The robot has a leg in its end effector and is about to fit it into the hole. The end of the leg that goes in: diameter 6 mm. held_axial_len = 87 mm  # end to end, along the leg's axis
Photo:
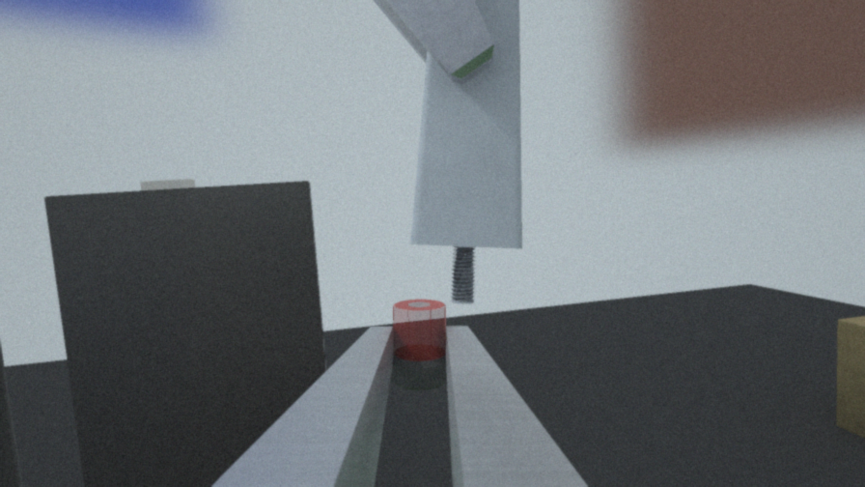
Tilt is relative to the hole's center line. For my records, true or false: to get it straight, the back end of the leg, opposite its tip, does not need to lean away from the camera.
True

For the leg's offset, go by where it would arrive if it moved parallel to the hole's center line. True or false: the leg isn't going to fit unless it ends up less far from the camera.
False

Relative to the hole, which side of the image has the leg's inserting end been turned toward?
Left

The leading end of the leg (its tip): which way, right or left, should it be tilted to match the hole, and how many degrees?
Right, 3°

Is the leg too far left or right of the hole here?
right
